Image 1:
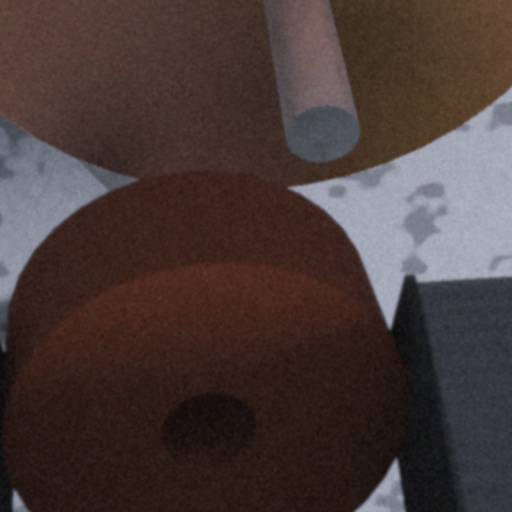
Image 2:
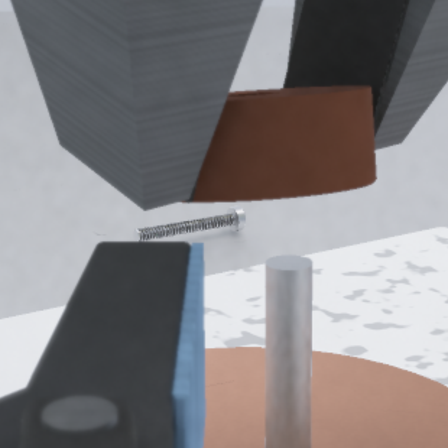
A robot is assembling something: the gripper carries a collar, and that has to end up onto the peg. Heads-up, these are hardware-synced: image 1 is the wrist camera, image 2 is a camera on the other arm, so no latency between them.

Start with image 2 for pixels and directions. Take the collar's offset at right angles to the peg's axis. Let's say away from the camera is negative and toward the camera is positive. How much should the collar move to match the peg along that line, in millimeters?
-13.2 mm
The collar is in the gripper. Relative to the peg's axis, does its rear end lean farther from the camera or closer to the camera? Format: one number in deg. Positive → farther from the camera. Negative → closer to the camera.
+10
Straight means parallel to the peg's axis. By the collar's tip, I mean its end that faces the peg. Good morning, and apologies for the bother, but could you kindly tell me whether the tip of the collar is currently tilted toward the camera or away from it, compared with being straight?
Toward
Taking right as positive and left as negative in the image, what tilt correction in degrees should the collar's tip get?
-4°
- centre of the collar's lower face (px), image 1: x=190, y=324
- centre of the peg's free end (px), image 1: x=323, y=134
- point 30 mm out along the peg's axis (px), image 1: x=384, y=439
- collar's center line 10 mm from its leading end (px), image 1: x=206, y=415
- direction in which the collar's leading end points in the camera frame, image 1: [-0.11, -0.43, 0.89]
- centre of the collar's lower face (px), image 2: x=258, y=188
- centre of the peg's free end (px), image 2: x=289, y=262
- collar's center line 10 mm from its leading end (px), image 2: x=253, y=106
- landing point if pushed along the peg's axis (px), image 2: x=258, y=297
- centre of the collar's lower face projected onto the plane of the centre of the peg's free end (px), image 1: x=184, y=199
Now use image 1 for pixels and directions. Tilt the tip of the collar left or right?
Right
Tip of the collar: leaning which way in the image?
Left
